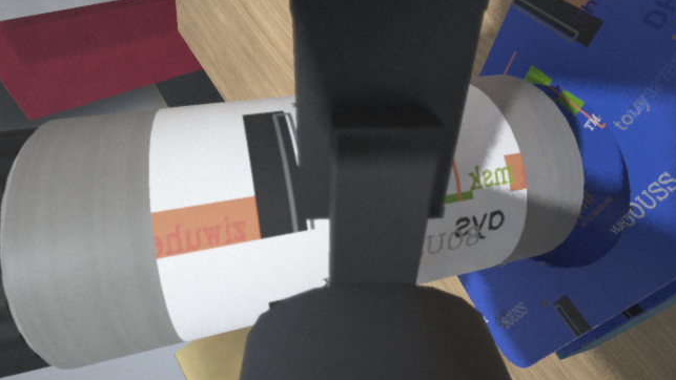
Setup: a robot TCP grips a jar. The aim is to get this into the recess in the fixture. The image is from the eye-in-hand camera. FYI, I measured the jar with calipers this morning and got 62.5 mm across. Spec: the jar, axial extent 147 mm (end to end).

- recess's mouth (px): (530, 174)
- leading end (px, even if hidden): (502, 164)
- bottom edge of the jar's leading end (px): (525, 248)
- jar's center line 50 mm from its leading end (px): (370, 186)
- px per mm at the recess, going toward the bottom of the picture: 2.8
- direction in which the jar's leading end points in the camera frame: [0.97, -0.13, 0.23]

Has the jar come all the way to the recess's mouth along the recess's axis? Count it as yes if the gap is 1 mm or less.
no
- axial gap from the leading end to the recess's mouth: 12.1 mm
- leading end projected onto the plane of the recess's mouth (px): (530, 159)

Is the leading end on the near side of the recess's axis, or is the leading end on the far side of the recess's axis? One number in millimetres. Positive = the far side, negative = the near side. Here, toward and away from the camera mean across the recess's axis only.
-2.1

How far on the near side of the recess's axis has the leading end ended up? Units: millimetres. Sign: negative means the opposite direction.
2.1

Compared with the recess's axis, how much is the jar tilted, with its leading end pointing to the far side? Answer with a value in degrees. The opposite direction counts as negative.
-1

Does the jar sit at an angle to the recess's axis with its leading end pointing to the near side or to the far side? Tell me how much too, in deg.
near side, 1°

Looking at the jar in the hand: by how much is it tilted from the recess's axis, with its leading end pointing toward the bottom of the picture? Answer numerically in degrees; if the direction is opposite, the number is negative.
0
